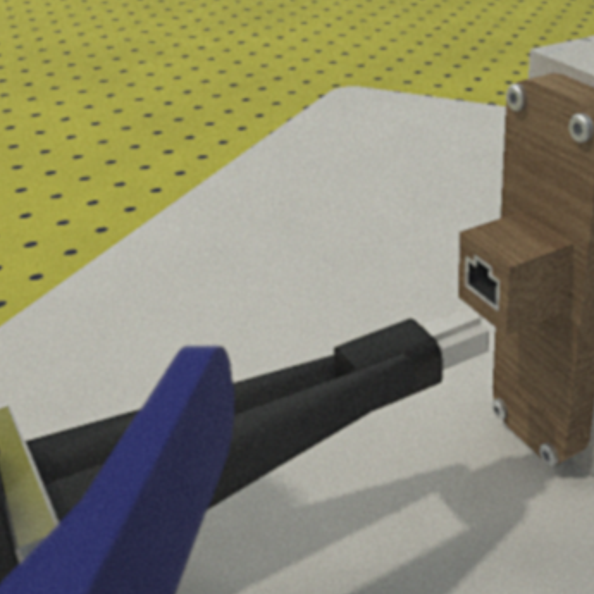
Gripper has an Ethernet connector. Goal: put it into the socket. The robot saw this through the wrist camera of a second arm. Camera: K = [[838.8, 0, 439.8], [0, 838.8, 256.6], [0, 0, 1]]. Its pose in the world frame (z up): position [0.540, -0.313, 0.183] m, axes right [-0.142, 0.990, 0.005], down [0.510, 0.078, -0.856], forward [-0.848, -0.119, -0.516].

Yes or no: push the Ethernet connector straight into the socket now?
No. Swing the Ethernet connector's rear end 3 degrees to the near side, pivoting on its tip. Roll it 2 degrees clockwise, as seen from its rear end. Move the Ethernet connector 10.5 mm toward the top of the picture and 8.6 mm to the near side. Then push it straight in.

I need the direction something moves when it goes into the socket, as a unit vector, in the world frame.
[-0.67, 0.74, 0.00]

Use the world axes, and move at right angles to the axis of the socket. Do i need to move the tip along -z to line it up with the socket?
no

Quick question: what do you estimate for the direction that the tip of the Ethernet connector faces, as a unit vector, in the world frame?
[-0.64, 0.77, 0.03]
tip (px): [476, 329]
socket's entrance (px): [482, 283]
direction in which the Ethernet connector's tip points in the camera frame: [0.85, -0.29, 0.43]
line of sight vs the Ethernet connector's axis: 64 degrees
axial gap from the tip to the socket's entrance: 1.5 mm
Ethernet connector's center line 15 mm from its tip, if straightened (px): [428, 349]
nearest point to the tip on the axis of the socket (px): [477, 285]
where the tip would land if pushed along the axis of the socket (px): [481, 327]
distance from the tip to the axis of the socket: 13.6 mm
